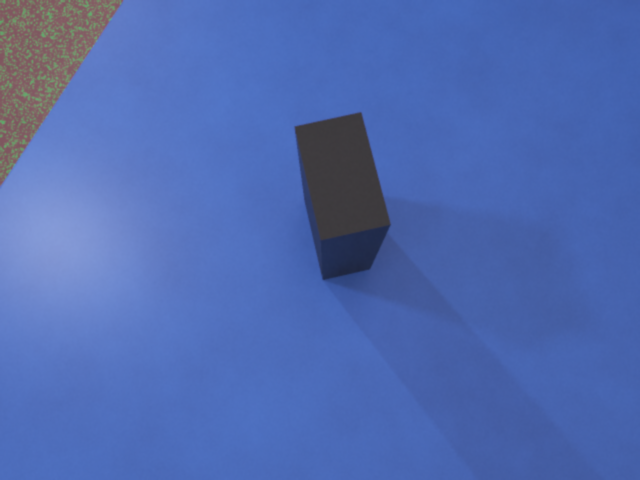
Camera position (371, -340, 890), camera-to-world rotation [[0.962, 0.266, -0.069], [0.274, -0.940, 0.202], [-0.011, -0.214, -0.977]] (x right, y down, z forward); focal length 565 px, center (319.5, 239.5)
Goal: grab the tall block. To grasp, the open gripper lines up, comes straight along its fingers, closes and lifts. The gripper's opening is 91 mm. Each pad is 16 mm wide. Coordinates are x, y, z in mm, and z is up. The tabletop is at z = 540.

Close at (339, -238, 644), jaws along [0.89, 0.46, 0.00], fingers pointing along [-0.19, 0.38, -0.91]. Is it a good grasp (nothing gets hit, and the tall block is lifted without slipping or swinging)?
Yes.
